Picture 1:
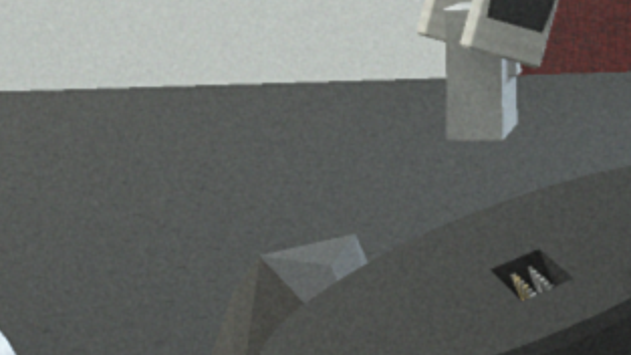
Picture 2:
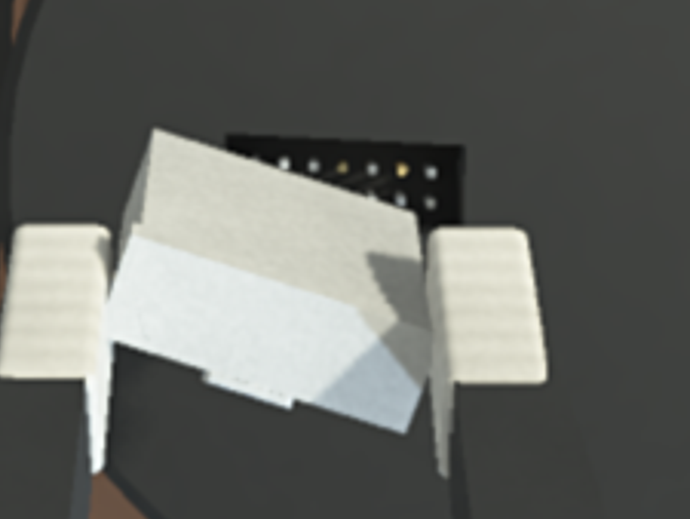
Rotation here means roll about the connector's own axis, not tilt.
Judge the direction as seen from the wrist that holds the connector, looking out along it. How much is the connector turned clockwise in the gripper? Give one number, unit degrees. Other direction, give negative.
19
